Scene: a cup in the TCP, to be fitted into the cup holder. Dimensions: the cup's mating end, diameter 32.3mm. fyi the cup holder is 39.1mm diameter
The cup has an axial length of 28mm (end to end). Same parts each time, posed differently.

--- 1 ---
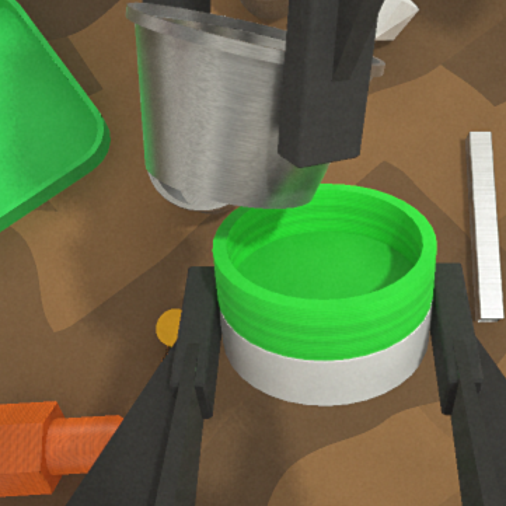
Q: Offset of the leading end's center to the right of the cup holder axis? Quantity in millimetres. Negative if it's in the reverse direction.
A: -18

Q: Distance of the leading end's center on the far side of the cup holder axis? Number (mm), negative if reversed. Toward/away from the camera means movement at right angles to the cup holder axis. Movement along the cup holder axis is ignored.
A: 3

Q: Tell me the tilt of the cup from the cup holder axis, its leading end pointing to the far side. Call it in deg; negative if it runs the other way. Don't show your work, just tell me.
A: -13
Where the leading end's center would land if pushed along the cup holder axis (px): (236,235)

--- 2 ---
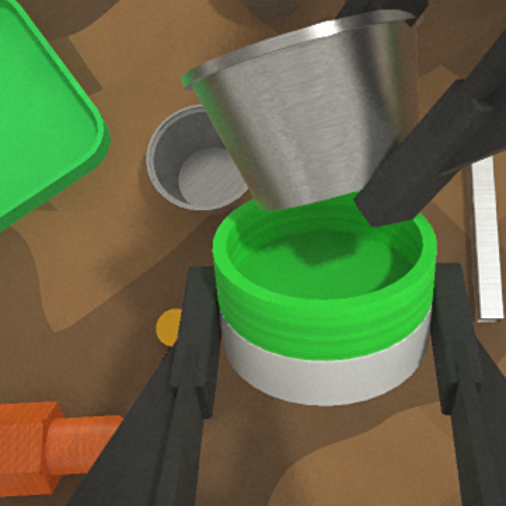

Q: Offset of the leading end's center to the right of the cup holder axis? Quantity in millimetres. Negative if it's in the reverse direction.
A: 3

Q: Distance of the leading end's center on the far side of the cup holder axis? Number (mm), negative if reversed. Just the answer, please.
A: 2

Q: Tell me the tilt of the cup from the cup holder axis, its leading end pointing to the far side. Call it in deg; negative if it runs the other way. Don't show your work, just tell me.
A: -25
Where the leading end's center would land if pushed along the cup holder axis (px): (340,232)

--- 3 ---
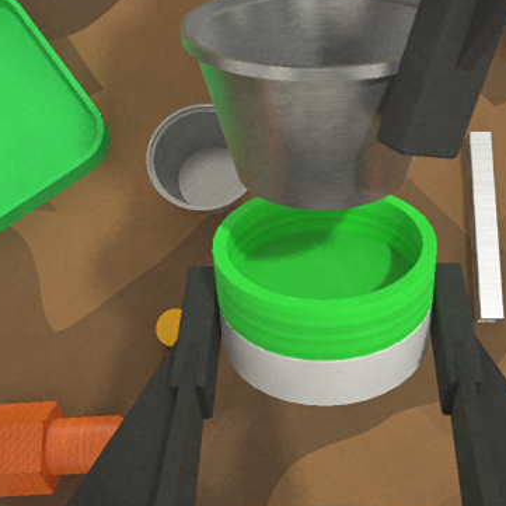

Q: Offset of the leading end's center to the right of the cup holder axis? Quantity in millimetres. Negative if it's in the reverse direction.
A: 0

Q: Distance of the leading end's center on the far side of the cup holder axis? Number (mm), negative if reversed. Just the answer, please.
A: 0

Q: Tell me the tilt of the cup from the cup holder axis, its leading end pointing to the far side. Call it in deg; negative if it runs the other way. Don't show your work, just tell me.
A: 0
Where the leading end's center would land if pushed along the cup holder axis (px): (324,238)

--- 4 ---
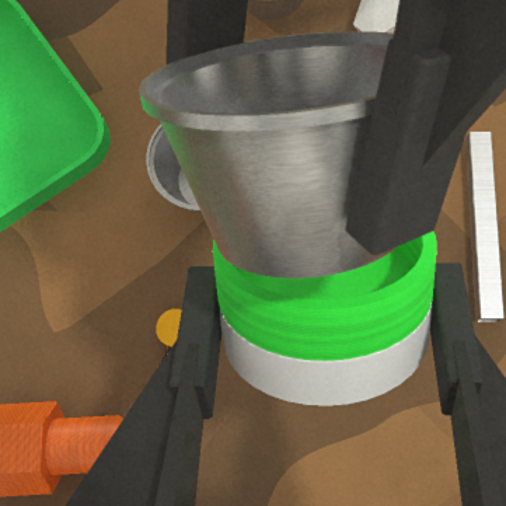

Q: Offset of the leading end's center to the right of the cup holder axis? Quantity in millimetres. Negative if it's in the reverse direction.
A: -2

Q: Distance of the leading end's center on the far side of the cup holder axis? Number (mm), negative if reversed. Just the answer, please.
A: -18

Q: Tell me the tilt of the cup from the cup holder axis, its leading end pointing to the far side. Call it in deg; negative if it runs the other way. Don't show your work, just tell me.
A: -6
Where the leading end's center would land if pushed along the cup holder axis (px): (314,294)

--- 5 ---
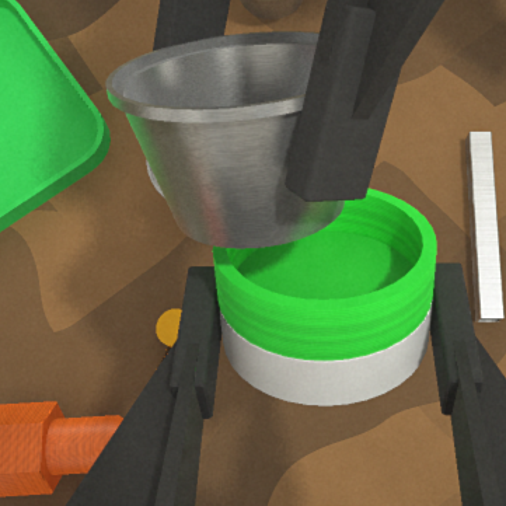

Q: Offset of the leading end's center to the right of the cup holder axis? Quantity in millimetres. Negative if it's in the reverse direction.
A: -12

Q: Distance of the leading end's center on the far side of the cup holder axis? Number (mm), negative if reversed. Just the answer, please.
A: -1

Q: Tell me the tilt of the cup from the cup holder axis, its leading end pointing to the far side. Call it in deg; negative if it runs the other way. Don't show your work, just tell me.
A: -5
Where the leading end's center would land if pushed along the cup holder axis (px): (263,242)

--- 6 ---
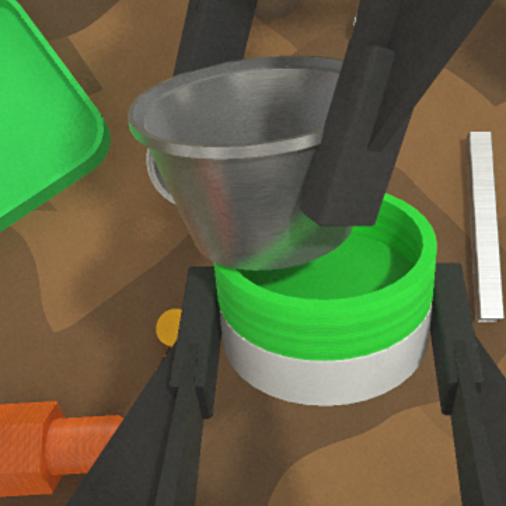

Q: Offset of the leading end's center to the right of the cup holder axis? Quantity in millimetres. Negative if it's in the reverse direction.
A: -10

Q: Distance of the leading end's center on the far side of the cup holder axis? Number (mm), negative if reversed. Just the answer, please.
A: 3

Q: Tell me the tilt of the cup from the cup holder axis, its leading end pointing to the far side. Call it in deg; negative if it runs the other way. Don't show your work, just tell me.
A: -3
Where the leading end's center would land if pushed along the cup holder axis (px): (274,232)

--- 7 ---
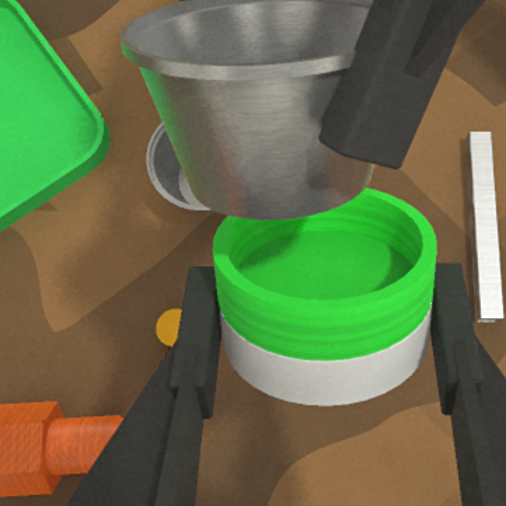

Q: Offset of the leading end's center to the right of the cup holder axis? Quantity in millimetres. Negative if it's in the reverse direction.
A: -8

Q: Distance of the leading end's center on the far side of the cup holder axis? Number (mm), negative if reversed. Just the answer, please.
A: -6

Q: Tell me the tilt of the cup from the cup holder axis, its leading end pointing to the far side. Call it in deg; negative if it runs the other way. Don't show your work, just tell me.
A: -3
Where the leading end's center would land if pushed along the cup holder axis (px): (285,256)

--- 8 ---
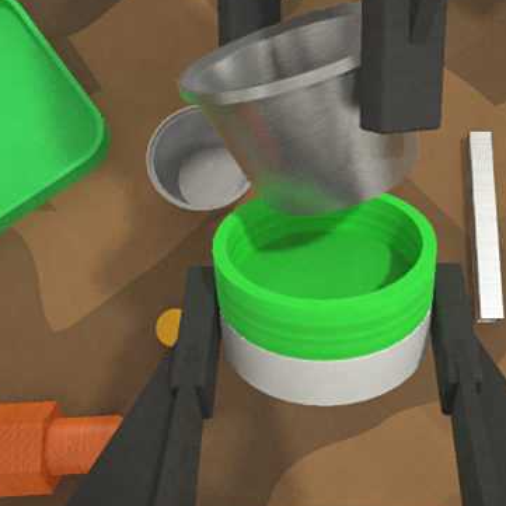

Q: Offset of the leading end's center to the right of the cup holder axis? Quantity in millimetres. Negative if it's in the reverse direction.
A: 3

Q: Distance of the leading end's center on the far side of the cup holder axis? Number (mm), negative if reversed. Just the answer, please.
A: 7

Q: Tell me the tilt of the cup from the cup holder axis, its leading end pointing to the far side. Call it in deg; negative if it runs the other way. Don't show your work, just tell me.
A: -5
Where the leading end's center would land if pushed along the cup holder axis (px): (339,218)
